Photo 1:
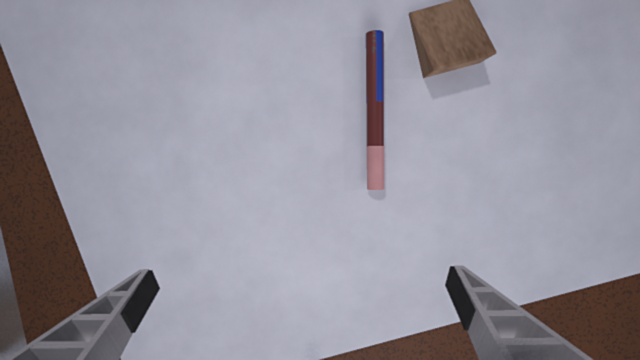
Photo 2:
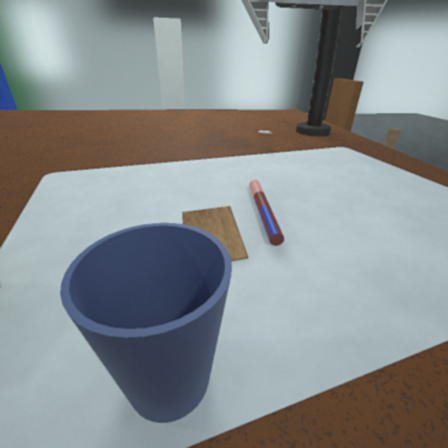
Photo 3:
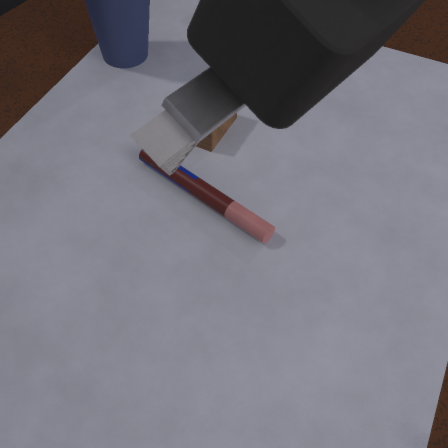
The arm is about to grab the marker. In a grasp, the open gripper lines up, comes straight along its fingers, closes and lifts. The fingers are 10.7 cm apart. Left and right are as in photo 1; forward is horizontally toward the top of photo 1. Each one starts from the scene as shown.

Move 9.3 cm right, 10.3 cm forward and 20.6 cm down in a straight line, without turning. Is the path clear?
No

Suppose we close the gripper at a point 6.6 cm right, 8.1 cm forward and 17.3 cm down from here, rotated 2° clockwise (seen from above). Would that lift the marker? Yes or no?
Yes
